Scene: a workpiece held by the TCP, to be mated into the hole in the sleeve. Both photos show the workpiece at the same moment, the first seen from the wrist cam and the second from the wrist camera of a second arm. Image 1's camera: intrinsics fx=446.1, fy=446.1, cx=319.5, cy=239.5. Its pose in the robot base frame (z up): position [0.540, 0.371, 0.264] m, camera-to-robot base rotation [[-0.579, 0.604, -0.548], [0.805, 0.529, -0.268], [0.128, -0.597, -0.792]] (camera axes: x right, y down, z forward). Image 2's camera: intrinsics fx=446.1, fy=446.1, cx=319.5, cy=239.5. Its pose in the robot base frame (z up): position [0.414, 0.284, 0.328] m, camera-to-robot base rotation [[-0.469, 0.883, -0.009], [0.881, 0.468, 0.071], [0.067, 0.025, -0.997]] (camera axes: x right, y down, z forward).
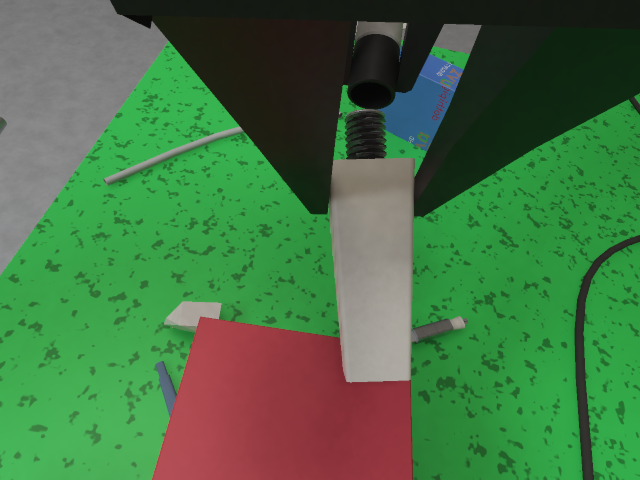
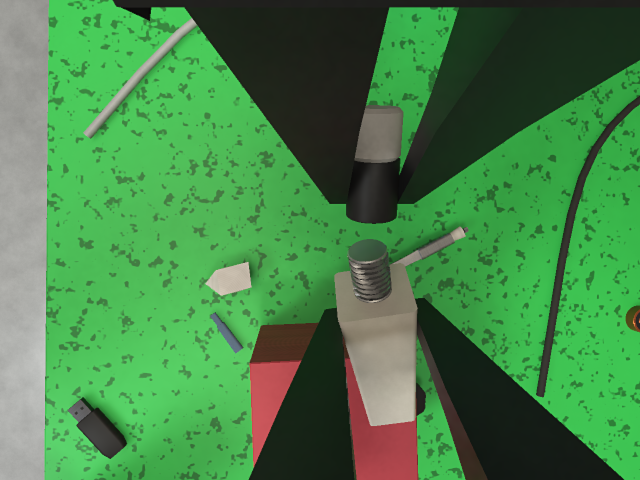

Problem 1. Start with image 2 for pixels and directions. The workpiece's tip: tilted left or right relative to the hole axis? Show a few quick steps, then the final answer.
Tip at (367,250)
50 mm back along its center line: (380,339)
If it were straight, that would be at (362,359)
The difference has a component of 16.9 px right
At about 2.32 px/mm, that's 16.9 / 2.32 = 7.3 mm
Its back end leans asin(7.3 / 50) = 8° that way, so its tip points left
=> Left
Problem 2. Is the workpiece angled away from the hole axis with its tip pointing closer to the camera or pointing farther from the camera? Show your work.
Tip at (367,250)
50 mm back along its center line: (380,339)
If it were straight, that would be at (362,359)
The difference has a component of 16.7 px farther from the camera
At about 1.34 px/mm, that's 16.7 / 1.34 = 12.5 mm
Its back end leans asin(12.5 / 50) = 14° that way, so its tip points closer to the camera
=> Closer
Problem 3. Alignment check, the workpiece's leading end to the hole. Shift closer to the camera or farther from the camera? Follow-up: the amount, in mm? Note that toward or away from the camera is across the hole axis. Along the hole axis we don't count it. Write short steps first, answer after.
Image 2: tip at (367,250), hole at (371,215)
Image 1: tip at (364,115), hole at (370,95)
Let g be the gap along the axis, d the offset away from image 2's camera, and s the offset to the right in image 2
s ≈ -1.0 mm
In image 2 it looks 13.1 mm out along the axis: 0.95 g - 0.31 d = 13.1
In image 1 it looks 7.5 mm out along the axis: 0.8 g + 0.59 d - 0.05 s = 7.5
Solving: g = 12.4 mm, d = -4.2 mm
=> Farther, 4.2 mm
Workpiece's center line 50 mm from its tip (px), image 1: (369,245)
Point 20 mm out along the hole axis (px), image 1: (365,139)
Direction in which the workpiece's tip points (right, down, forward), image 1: [-0.03, -1.00, 0.08]
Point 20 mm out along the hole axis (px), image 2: (369,263)
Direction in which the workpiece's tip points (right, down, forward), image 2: [-0.17, -0.81, -0.56]
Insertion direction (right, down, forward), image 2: [0.00, -0.93, -0.36]
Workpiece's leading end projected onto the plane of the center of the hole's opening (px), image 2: (368,219)
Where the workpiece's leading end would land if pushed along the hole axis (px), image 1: (368,88)
